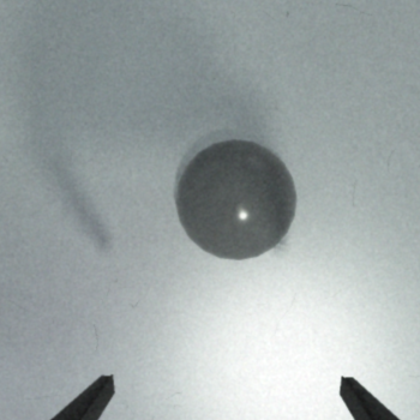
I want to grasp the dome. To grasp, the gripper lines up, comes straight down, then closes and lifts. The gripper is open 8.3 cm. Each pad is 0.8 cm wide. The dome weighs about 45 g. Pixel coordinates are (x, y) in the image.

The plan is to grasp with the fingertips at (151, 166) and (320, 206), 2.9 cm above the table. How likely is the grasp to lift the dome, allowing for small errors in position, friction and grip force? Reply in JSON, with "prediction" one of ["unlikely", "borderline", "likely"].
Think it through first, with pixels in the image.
Way in: clear.
The fingers overlap it by 0.4 cm from their tips.
They meet a corner or a slope.
That's too steep for friction to hold.
Answer: {"prediction": "unlikely"}
